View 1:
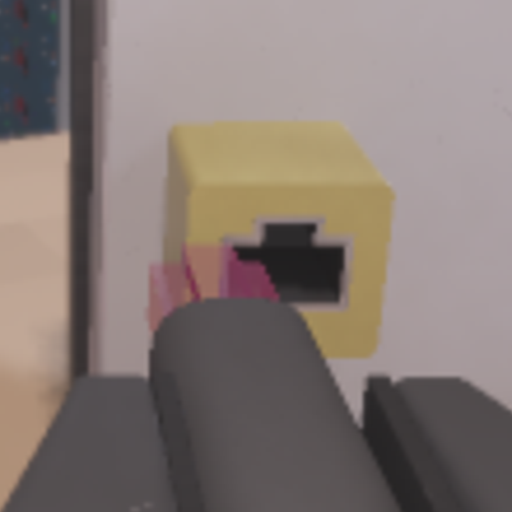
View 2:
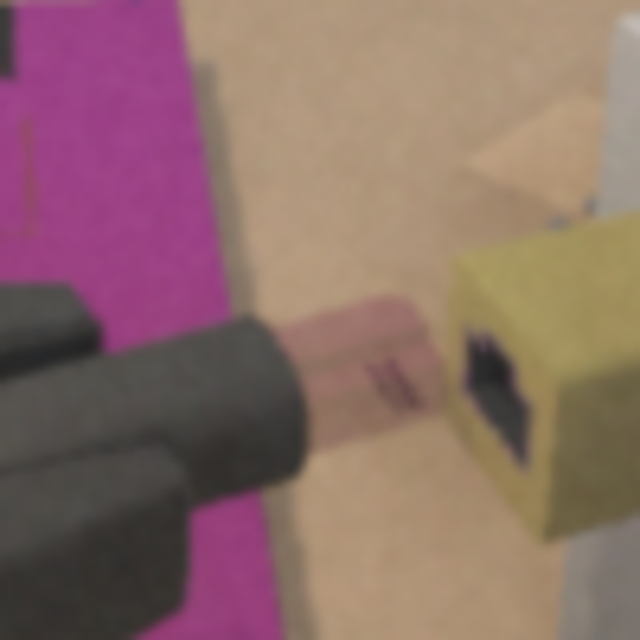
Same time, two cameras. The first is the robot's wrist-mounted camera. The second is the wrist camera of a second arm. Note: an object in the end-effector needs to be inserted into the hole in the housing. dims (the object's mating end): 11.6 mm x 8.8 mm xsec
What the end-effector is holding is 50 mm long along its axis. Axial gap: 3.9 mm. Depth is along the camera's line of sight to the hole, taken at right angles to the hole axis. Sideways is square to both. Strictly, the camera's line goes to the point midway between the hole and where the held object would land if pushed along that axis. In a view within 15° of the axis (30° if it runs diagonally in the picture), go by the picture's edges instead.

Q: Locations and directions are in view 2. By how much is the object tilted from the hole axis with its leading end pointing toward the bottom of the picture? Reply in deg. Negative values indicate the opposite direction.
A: -1
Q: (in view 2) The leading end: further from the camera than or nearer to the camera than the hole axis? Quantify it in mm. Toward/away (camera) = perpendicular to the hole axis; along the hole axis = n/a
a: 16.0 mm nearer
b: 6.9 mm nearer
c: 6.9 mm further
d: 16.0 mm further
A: c
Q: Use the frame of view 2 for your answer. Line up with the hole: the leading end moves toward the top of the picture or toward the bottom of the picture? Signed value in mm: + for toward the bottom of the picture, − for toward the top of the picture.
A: +6.2
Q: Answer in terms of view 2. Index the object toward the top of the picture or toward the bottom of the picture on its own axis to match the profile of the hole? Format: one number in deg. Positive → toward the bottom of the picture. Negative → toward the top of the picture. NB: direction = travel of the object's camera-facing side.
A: 0
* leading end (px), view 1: [203, 290]
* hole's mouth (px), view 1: [285, 273]
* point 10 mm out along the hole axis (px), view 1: [305, 316]
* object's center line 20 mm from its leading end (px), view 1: [238, 390]
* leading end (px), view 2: [417, 353]
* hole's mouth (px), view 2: [496, 398]
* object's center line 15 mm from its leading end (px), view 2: [278, 394]
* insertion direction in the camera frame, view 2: [0.91, -0.17, 0.37]
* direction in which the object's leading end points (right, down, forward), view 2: [0.90, -0.19, 0.39]
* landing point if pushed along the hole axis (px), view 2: [453, 343]
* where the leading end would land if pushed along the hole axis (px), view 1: [198, 274]
